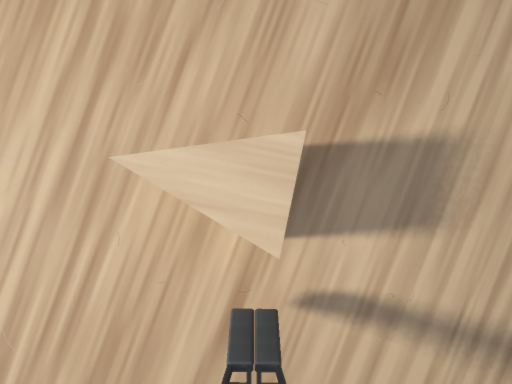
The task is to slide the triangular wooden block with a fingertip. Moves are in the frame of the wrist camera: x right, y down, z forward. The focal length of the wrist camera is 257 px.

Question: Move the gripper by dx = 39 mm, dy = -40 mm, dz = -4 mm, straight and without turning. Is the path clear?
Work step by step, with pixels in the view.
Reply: Path of the gripper's tip: (254, 313) to (352, 215)
Height above the table: 13 mm to 16 mm
Nothing is in the way.
Answer: Yes
